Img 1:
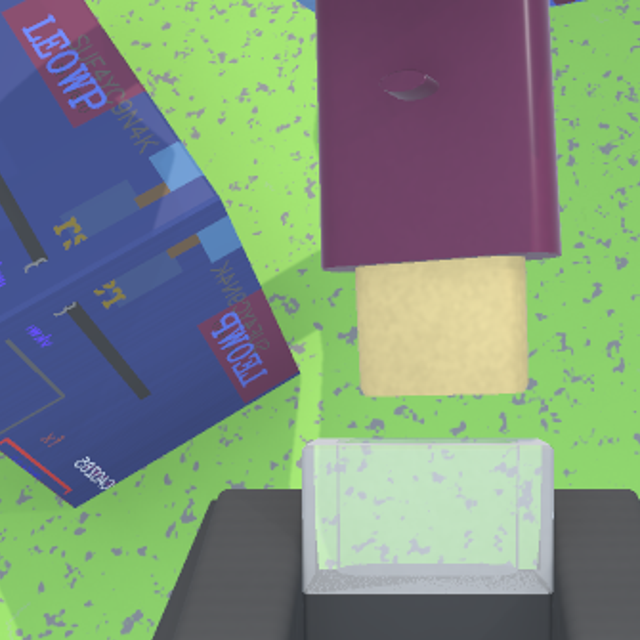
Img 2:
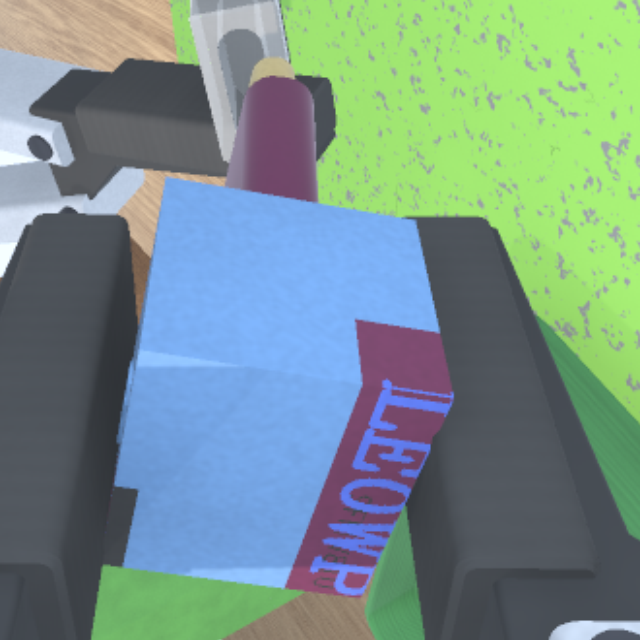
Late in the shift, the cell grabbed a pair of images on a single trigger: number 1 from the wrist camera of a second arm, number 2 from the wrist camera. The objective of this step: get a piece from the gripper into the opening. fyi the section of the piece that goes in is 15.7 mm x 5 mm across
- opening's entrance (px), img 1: [427, 441]
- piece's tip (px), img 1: [442, 393]
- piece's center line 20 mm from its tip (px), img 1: [434, 162]
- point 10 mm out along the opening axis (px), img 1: [427, 326]
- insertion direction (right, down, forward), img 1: [0.00, 1.00, 0.08]
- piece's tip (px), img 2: [263, 112]
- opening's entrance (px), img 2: [248, 87]
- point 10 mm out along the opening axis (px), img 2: [250, 131]
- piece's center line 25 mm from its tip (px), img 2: [263, 238]
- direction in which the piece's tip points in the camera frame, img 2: [0.01, -0.58, 0.81]
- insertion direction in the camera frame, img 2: [-0.03, -0.61, 0.79]
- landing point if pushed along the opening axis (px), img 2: [262, 94]
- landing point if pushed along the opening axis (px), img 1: [442, 440]

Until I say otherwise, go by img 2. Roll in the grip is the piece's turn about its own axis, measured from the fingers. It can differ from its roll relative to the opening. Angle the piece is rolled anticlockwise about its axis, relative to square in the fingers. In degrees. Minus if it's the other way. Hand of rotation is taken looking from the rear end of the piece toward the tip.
-11

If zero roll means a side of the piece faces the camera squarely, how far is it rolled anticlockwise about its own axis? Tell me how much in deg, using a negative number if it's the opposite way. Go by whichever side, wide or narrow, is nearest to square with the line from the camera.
-12

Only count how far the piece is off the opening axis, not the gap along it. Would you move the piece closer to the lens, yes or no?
Yes

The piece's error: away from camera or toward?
Away from the camera.

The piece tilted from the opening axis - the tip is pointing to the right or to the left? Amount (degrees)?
2 deg right

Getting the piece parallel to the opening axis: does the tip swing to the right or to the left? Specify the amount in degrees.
2 deg left

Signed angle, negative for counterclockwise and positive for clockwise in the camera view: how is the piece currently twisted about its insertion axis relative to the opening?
22°

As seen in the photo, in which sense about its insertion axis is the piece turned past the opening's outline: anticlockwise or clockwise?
clockwise

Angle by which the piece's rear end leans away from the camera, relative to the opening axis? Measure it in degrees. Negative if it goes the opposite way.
-2

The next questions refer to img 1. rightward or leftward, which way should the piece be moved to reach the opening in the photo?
leftward
